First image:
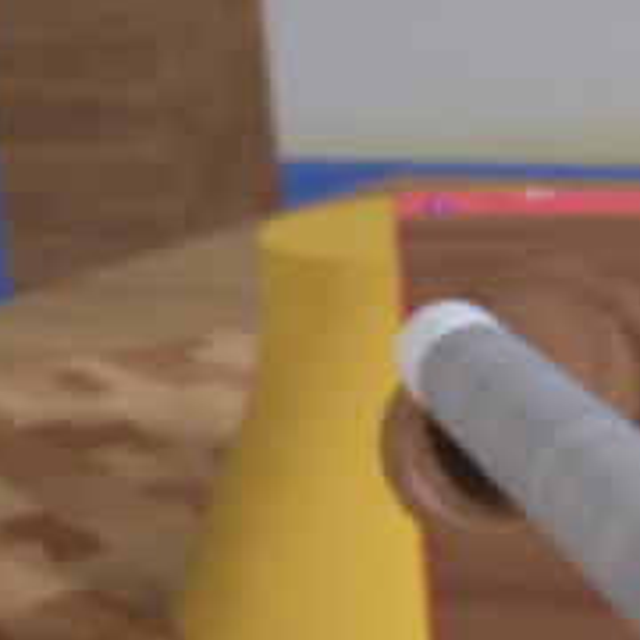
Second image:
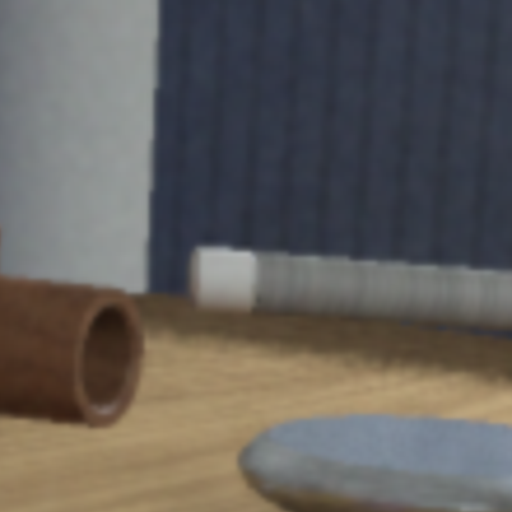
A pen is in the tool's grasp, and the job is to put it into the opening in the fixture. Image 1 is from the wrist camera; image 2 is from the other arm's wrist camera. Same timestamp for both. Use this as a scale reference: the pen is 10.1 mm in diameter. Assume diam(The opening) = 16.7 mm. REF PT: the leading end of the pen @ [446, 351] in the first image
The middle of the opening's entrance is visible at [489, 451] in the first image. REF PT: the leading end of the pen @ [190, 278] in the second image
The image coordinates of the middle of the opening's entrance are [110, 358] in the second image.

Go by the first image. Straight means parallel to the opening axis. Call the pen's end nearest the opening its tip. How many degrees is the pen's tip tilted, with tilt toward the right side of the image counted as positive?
-29°
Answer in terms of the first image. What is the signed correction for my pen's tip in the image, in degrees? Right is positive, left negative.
29°
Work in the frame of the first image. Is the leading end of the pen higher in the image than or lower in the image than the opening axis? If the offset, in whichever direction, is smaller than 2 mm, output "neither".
Higher
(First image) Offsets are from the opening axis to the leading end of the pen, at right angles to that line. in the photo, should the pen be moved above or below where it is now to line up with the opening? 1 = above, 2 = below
2
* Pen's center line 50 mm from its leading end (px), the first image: [625, 511]
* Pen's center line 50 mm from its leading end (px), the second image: [493, 300]
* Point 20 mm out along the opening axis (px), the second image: [226, 371]
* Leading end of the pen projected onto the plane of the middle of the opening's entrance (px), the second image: [114, 270]
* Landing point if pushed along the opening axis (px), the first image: [481, 318]
